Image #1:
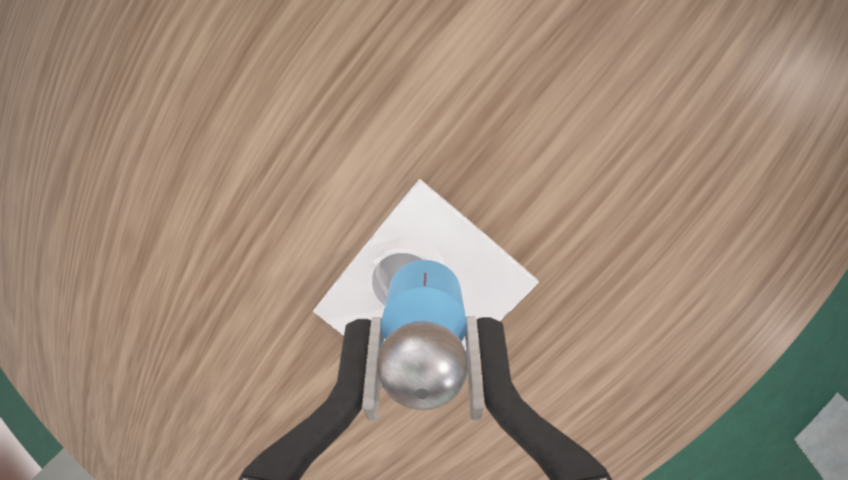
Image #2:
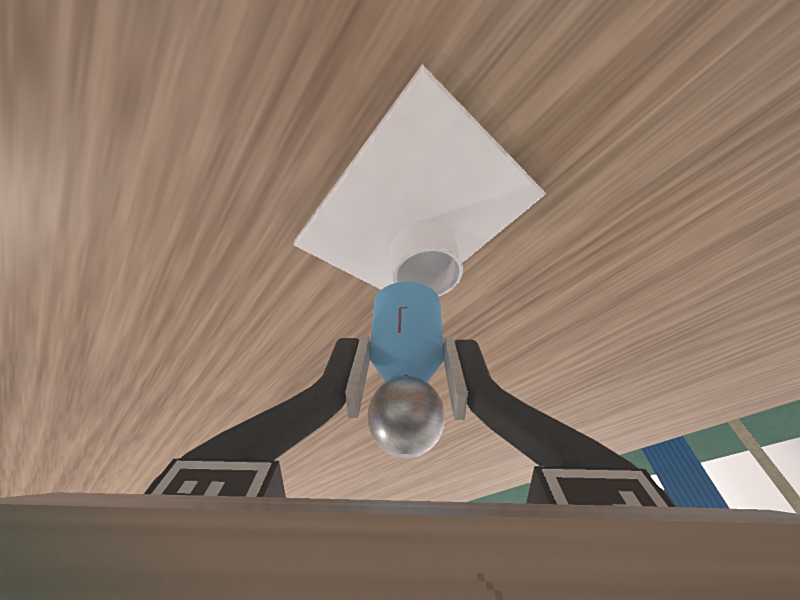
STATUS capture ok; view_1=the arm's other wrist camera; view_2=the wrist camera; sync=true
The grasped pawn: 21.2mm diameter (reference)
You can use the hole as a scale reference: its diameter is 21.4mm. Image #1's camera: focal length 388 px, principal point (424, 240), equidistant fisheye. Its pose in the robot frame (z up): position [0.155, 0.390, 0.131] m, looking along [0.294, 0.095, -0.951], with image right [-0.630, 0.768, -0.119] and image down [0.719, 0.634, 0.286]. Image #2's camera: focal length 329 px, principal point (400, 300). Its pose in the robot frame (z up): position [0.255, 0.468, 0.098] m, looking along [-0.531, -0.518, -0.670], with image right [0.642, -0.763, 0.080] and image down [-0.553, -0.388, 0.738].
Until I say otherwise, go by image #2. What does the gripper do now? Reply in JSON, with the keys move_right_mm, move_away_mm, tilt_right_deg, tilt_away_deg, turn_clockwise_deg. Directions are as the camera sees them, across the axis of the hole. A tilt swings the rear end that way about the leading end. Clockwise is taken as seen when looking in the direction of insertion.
{"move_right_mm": 8.2, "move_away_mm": -0.7, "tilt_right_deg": 6, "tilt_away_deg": 1, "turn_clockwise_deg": 0}
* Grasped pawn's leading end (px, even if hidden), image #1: (424, 293)
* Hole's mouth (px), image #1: (404, 284)
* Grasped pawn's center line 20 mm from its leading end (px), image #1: (423, 326)
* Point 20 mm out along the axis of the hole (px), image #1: (392, 312)
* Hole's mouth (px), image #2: (428, 275)
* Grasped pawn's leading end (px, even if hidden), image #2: (407, 303)
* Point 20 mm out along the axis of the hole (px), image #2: (437, 322)
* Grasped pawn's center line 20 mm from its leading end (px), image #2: (406, 357)
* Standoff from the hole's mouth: 10 mm
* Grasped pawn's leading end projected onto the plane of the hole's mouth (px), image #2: (404, 281)
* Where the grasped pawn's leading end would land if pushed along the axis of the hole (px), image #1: (428, 279)
